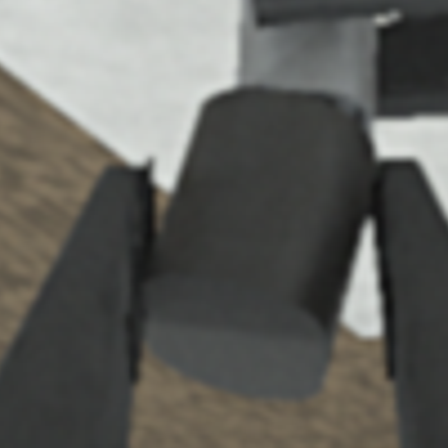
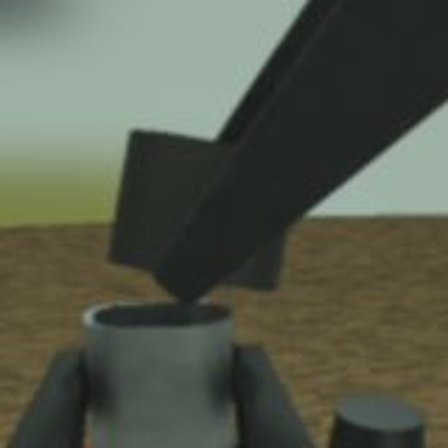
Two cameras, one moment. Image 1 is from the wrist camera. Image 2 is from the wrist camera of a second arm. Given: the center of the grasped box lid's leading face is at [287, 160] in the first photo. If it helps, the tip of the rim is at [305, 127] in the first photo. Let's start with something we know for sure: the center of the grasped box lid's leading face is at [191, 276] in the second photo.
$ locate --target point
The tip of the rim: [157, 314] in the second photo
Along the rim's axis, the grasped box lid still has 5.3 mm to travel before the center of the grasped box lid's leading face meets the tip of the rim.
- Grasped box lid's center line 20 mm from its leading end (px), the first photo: [233, 341]
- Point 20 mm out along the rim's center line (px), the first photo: [299, 318]
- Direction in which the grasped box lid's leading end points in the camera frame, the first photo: [0.23, -0.83, 0.51]
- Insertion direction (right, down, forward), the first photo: [0.02, -0.94, 0.33]
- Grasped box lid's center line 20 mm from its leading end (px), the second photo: [215, 147]
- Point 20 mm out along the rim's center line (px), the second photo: [152, 184]
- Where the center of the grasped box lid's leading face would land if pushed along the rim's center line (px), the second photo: [192, 310]
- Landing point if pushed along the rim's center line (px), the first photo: [289, 109]

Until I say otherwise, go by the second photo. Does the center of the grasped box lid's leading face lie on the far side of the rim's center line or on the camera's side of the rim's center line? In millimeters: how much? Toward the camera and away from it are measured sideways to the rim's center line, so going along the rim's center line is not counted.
Far side, 1.5 mm

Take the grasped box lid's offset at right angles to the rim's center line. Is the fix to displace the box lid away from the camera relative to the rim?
No

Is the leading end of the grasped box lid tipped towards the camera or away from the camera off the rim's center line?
Towards

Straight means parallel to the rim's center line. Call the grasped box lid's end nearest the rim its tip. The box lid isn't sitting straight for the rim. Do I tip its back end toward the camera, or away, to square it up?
Toward

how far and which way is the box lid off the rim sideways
5.4 mm right

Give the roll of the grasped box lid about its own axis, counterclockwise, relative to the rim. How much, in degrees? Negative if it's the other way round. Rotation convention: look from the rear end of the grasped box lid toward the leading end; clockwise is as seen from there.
-2

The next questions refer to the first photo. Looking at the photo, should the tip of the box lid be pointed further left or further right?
It should be pointed further left.

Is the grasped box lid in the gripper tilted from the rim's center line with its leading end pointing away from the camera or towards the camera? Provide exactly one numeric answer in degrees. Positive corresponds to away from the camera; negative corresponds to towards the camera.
12

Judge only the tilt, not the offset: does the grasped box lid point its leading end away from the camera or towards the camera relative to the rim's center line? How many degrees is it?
Away, 12°
